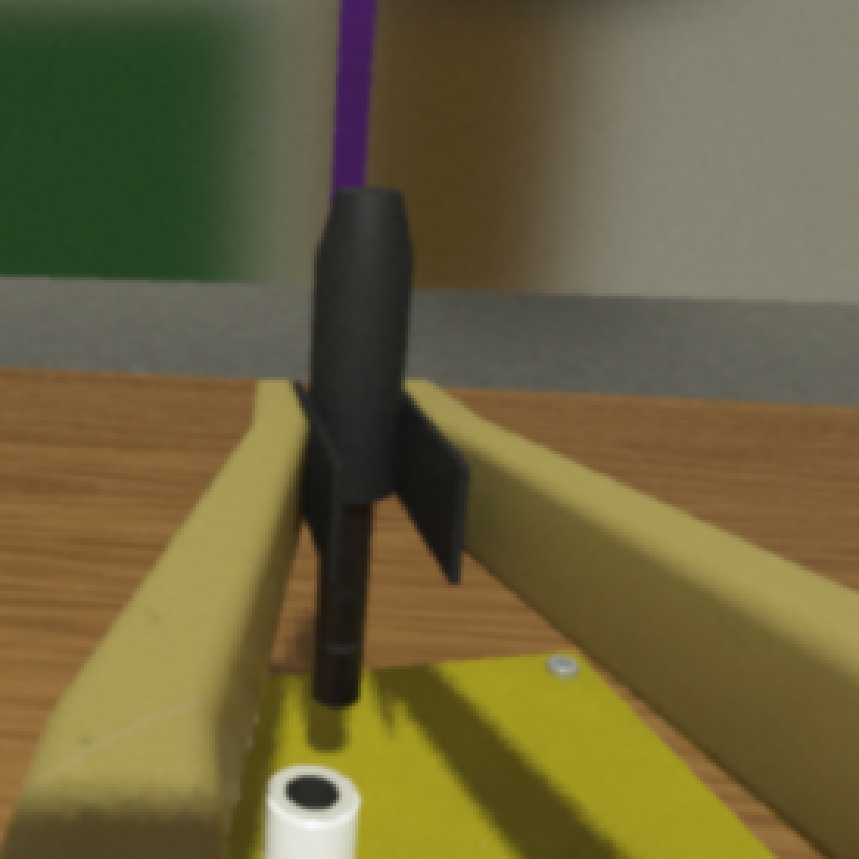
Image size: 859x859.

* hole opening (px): [312, 792]
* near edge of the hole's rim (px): [311, 811]

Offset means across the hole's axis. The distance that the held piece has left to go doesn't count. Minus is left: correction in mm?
-2.1 mm

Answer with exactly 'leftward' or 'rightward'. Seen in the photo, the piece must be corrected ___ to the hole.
leftward
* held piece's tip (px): [335, 700]

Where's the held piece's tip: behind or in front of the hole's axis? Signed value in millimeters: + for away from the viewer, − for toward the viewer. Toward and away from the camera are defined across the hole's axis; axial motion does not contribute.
7.9

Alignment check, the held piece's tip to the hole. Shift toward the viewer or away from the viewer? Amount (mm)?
7.9 mm toward
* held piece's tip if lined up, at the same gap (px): [315, 735]
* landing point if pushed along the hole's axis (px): [331, 755]
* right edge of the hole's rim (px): [340, 795]
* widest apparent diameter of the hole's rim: 56 px
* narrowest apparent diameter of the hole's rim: 36 px
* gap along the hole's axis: 8.5 mm
